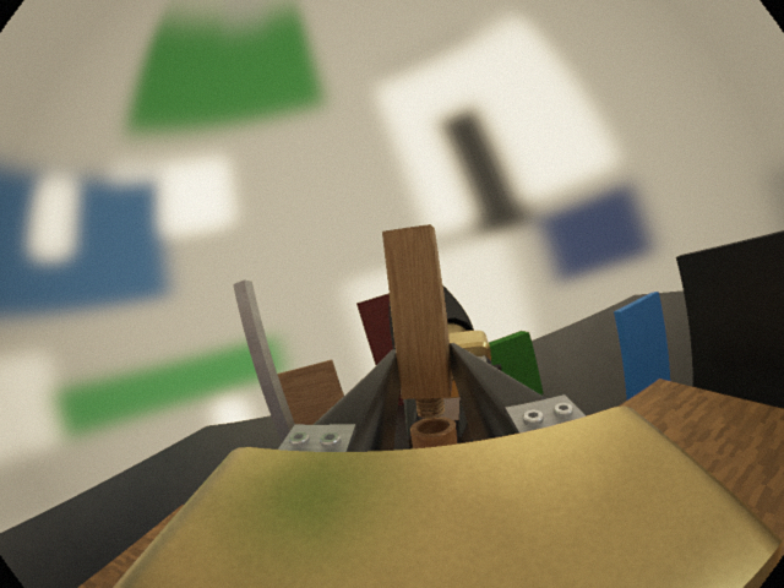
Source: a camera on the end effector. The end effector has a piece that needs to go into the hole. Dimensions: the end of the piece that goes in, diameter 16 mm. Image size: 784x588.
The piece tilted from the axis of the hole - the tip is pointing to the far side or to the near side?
Far side
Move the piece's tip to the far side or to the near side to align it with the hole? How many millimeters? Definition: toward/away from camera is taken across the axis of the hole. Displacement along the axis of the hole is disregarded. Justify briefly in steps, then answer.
Tip at (431, 412), hole at (432, 426)
Gap along the axis ≈ 6.5 mm
Pushed straight in, it lands at (432, 422)
Its miss has a component of 3.7 px to the far side
Scale that way ≈ 0.75 px/mm
Offset = 3.7 / 0.75 = 4.9 mm
Answer: Near side, 4.9 mm
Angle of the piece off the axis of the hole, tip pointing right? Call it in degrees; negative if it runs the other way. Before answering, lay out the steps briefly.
Tip at (431, 412)
50 mm back along its center line: (422, 328)
If it were straight, that would be at (419, 326)
The difference has a component of 1.8 px right
At about 1.91 px/mm, that's 1.8 / 1.91 = 0.9 mm
Its rear end leans asin(0.9 / 50) = 1° that way, so its tip points left
Answer: -1
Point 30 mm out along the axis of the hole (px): (426, 376)
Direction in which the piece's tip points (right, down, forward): [0.13, 0.98, 0.12]
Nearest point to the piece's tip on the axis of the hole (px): (431, 415)
